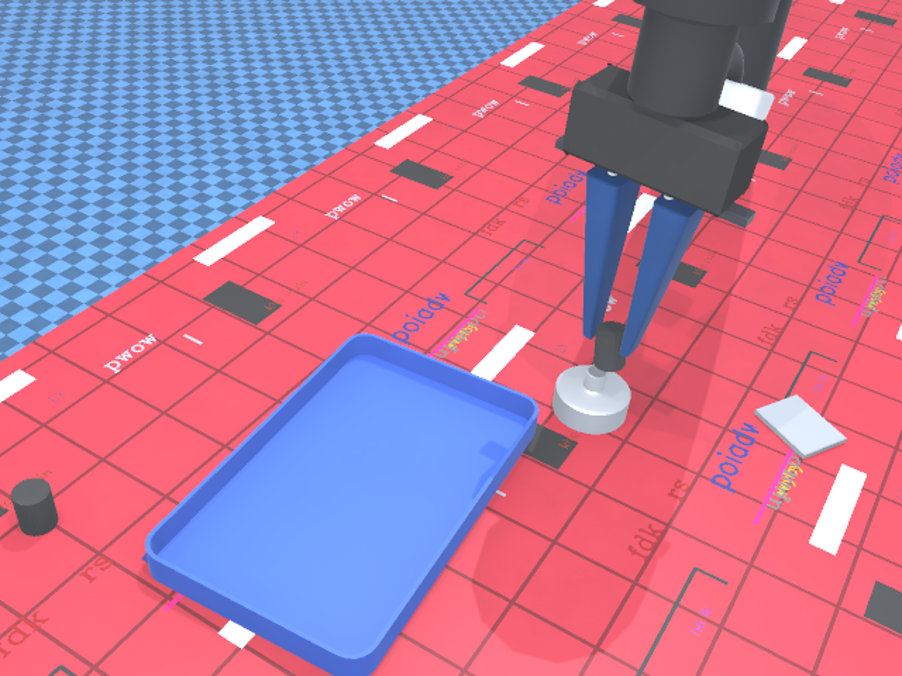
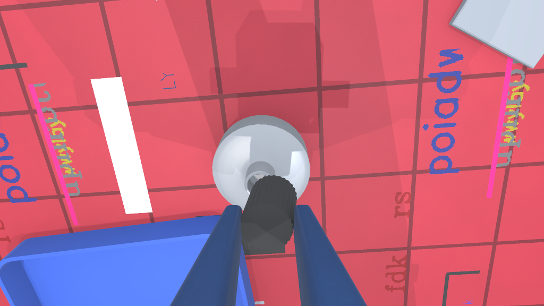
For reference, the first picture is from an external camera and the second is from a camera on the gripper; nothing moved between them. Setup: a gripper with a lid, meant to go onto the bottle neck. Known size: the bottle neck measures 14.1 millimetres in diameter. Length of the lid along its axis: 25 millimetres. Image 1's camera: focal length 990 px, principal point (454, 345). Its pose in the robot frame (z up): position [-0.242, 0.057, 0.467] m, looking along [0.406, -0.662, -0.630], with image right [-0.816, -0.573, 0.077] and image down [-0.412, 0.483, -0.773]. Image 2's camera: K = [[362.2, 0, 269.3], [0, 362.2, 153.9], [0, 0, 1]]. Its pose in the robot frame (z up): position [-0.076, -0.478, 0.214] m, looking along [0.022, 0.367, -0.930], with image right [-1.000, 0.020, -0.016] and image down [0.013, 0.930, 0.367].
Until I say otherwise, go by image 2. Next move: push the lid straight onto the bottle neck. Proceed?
No. Swing the lid's tail end 6° right, pivoting on its leading end. Shift the lid 6 mm left. Then slide it straight on.
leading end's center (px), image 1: (609, 362)
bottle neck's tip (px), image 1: (597, 371)
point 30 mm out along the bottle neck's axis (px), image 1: (605, 334)
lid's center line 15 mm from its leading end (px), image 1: (611, 343)
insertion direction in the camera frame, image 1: [-0.08, 0.77, 0.63]
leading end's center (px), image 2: (273, 196)
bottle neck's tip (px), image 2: (259, 185)
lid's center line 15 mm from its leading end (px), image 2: (269, 214)
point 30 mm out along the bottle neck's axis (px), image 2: (256, 220)
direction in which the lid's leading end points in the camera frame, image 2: [0.13, -0.36, 0.92]
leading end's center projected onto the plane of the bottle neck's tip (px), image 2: (273, 185)
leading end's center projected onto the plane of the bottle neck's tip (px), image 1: (606, 375)
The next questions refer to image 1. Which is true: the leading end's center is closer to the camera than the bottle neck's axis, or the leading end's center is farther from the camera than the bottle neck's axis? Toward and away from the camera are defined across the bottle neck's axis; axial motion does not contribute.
closer
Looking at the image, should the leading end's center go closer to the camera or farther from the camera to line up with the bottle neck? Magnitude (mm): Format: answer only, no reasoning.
2 mm farther
